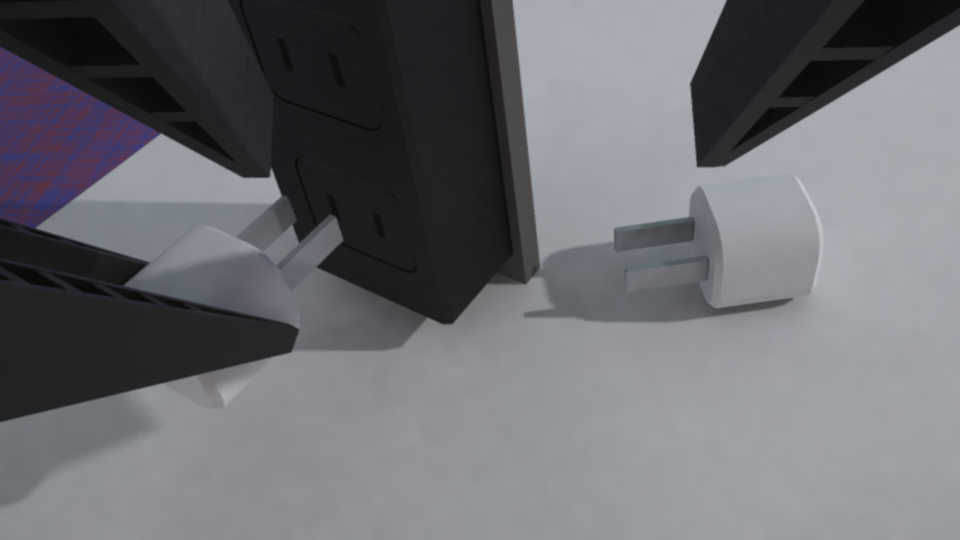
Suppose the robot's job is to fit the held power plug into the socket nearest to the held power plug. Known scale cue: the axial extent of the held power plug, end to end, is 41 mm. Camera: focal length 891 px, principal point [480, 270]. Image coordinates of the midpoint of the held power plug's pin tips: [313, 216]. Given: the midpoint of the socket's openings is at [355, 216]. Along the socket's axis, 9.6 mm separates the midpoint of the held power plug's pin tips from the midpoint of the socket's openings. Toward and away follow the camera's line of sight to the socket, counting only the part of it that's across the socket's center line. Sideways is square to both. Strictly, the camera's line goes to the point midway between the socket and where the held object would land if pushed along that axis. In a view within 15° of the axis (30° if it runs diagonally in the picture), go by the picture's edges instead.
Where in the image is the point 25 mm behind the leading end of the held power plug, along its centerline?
[225, 299]

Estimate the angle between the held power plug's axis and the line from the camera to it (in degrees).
63 degrees

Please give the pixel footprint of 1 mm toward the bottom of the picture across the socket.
4.8

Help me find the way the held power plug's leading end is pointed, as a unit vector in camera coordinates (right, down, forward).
[0.56, -0.64, 0.52]

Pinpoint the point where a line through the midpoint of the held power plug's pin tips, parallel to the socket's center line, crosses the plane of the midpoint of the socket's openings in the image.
[344, 188]

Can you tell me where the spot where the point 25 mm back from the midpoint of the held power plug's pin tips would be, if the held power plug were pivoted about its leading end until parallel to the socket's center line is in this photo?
[224, 298]

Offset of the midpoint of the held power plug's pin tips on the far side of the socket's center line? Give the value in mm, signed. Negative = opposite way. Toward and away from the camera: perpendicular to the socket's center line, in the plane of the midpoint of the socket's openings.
-5

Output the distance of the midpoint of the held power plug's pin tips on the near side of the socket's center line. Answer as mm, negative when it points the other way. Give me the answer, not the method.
5

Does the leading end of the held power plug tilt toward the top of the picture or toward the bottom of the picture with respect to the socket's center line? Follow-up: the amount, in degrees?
0 degrees

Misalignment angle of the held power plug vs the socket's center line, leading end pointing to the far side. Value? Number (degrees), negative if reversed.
0

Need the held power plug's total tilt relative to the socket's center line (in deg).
1 degree
